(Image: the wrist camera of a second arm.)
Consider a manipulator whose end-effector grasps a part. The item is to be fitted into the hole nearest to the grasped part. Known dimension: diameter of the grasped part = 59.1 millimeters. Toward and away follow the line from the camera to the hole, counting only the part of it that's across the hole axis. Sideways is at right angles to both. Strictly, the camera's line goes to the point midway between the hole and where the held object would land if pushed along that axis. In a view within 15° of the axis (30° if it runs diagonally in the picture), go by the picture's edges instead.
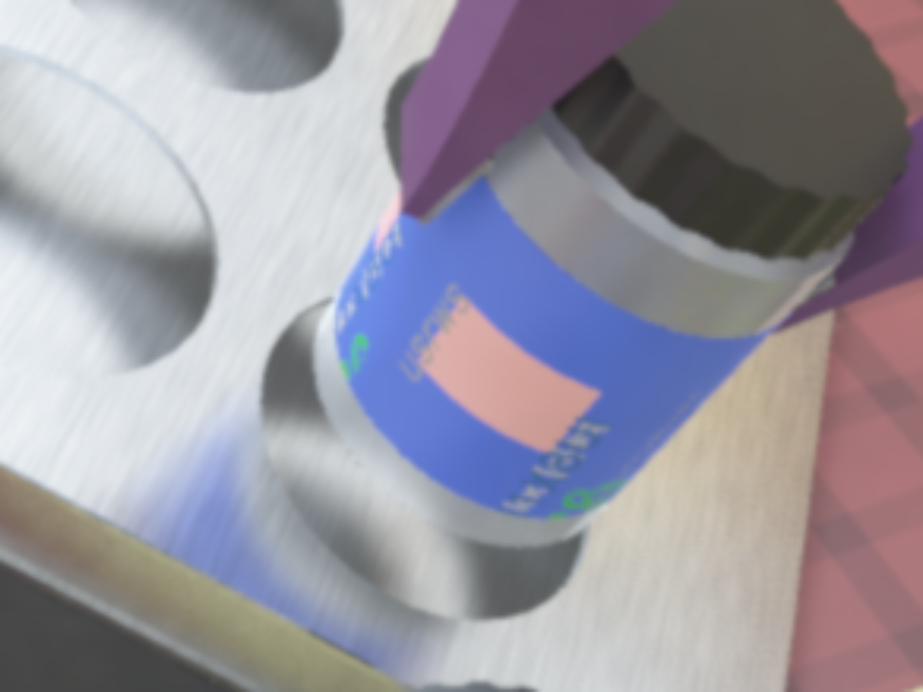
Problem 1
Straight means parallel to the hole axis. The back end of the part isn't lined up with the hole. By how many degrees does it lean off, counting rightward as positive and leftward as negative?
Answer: -5°
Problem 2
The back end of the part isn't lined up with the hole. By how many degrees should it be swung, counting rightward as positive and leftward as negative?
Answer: +5°
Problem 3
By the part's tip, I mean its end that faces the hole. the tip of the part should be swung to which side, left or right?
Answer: left
